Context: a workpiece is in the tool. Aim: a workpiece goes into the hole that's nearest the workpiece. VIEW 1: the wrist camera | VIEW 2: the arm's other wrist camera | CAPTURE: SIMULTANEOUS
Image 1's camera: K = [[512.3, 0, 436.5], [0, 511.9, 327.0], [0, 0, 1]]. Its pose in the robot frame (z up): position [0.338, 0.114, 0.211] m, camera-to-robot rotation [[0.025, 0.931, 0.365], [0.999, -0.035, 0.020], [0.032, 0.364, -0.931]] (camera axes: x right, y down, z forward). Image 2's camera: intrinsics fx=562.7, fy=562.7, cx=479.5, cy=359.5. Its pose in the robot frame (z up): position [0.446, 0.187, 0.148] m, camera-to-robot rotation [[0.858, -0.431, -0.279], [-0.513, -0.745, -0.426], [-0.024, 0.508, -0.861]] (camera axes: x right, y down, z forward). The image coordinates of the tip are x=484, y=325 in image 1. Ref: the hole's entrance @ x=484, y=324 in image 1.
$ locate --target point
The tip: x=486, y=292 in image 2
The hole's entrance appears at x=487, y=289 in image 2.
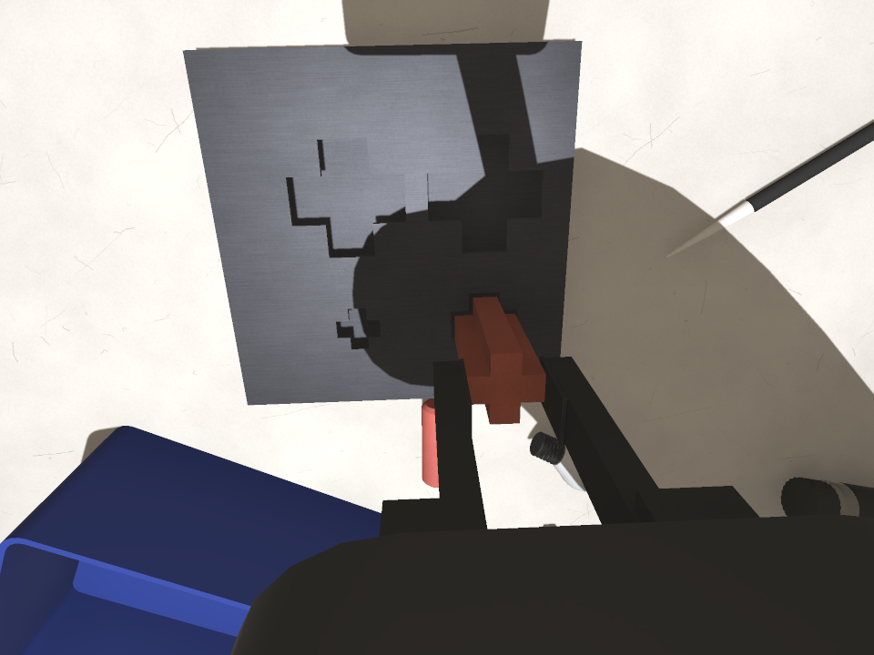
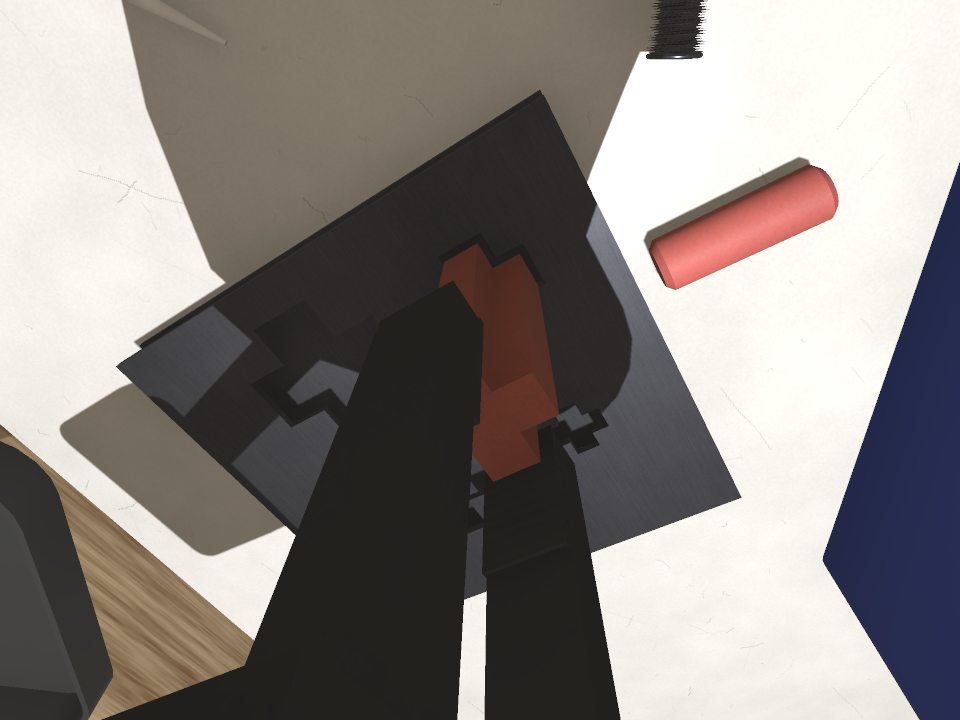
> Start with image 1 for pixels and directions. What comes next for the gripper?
It's lined up and straight, so guide it straight in.
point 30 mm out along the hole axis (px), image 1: x=494, y=354
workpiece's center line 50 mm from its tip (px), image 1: x=503, y=382
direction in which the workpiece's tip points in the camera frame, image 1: [-0.03, -0.36, 0.93]
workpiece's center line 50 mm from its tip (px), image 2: x=482, y=407
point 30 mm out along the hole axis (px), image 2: x=485, y=346
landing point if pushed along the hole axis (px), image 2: x=486, y=290
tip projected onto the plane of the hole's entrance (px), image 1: x=484, y=324
